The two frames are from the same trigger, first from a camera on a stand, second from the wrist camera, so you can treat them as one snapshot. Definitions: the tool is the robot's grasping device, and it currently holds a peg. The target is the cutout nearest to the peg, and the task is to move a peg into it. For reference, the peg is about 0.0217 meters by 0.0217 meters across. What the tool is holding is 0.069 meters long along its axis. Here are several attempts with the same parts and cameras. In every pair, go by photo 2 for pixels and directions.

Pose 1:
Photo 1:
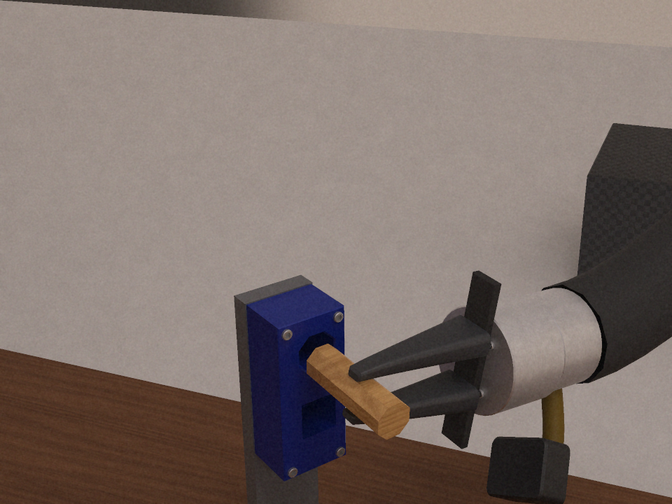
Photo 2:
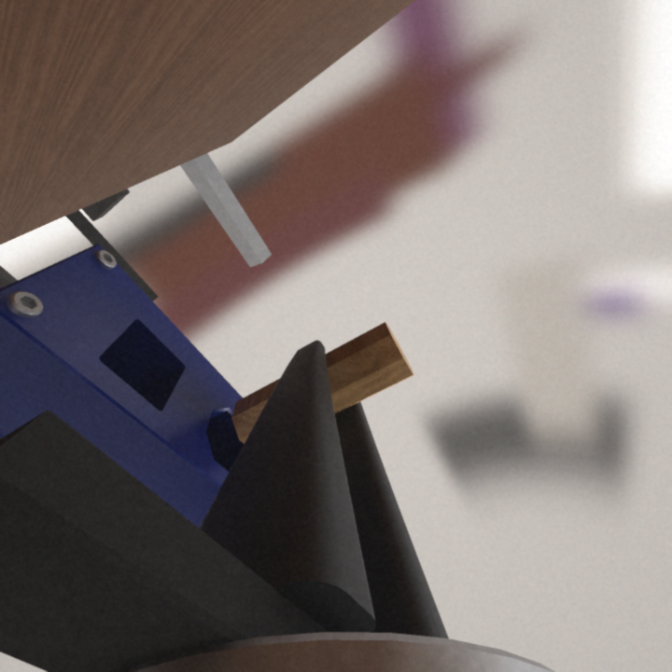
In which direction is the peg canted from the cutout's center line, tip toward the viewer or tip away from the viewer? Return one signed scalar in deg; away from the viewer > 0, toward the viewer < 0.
+3
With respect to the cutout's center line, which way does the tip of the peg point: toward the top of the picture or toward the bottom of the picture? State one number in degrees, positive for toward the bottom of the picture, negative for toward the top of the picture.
+2

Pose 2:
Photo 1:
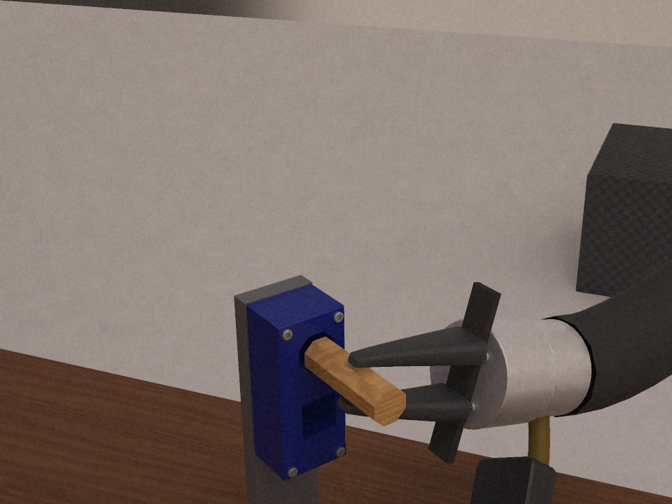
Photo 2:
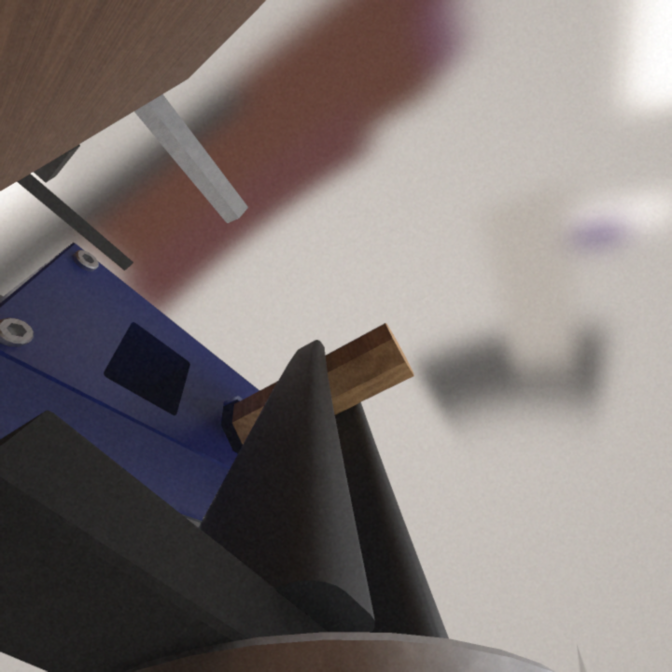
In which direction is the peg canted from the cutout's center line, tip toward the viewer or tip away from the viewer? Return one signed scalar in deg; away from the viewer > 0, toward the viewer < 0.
0
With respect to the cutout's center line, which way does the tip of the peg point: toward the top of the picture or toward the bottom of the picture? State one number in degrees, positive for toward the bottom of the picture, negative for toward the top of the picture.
0

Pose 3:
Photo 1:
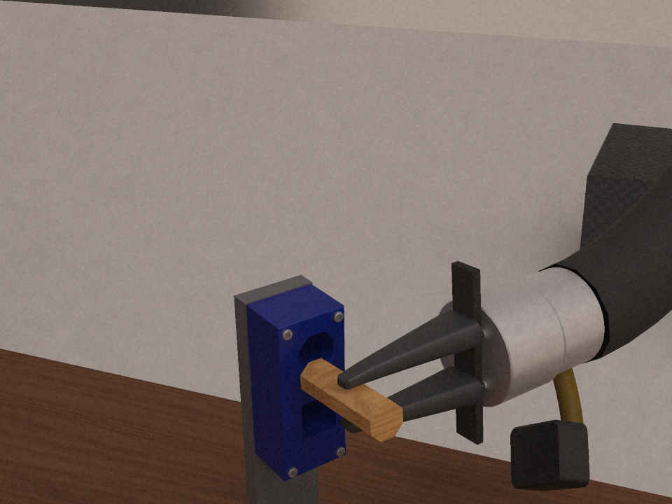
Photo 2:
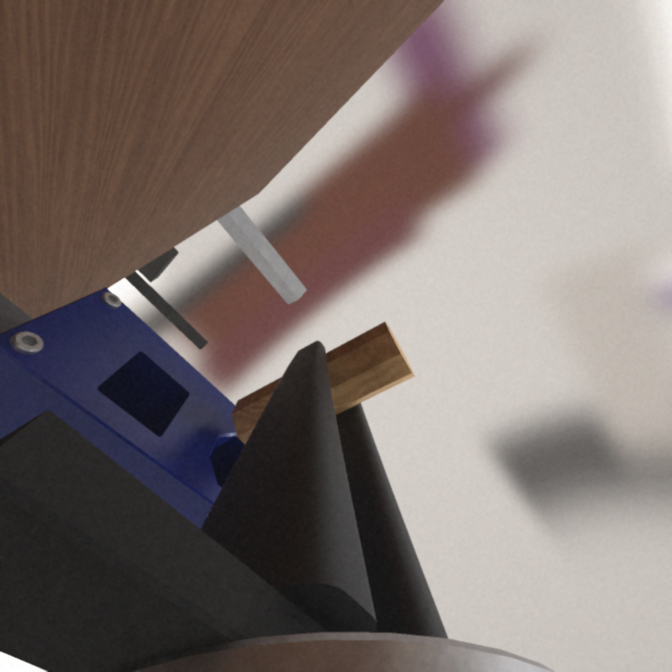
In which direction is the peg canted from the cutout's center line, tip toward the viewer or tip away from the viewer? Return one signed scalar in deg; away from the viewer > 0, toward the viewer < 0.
-3
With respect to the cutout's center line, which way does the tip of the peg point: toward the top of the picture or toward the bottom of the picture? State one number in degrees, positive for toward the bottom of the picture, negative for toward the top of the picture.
-5
